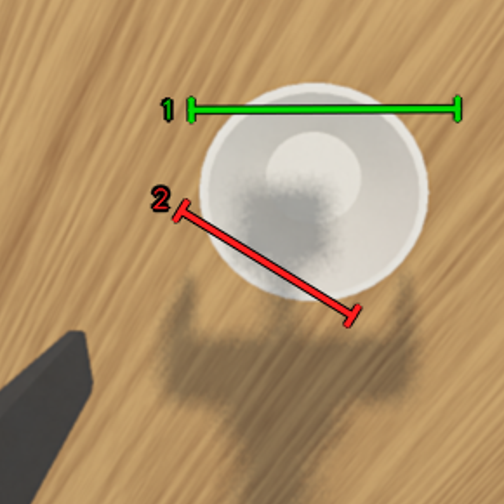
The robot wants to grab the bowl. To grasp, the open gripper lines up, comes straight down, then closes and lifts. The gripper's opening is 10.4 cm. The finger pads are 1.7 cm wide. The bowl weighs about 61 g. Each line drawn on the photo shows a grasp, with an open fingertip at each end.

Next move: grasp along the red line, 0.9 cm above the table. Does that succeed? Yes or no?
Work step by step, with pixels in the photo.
Open fingertips: [181, 210] and [352, 315]
Way in: clear.
The fingers overlap it by 2.7 cm from their tips.
They only catch its edge, so the first finger pushes it aside.
Answer: No
